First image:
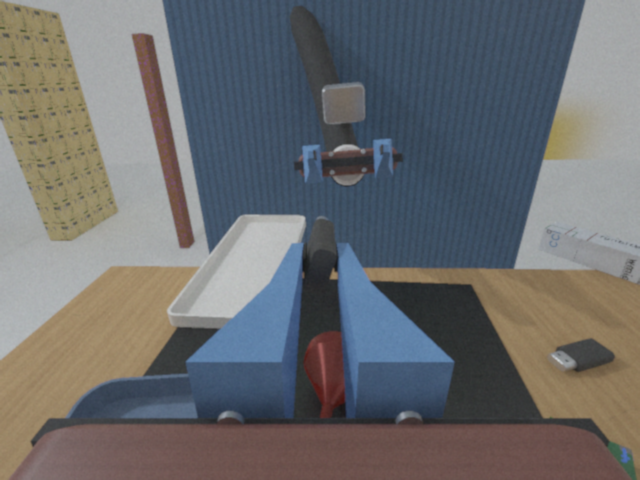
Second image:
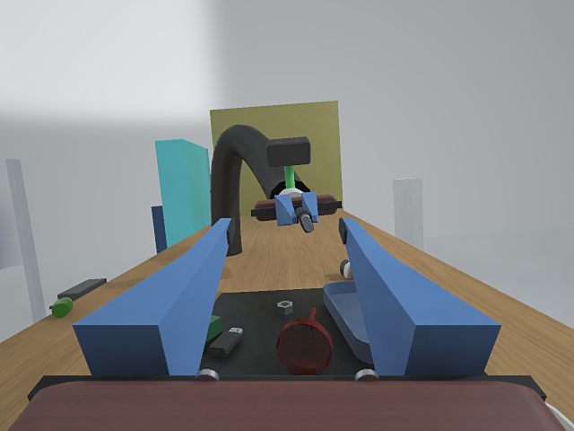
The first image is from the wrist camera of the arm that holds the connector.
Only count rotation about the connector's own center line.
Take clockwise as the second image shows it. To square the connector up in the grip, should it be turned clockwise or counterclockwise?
Clockwise

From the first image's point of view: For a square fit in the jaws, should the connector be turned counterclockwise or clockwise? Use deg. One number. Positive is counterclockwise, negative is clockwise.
+16
